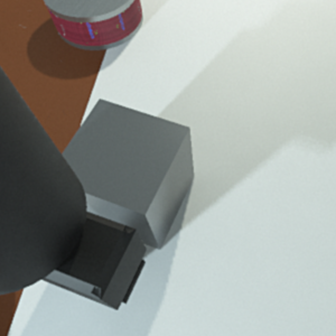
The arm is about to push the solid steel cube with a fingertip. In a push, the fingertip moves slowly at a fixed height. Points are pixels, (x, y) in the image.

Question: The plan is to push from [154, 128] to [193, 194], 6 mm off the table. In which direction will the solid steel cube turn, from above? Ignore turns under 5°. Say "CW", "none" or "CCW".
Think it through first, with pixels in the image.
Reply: In the image, it goes mostly down.
The center of mass is at [131, 177]. Projected to the push's height, it's at [138, 194].
The push's line passes right of the center of mass.
Pushing down, right of the center of mass, turns it clockwise.
Answer: CW
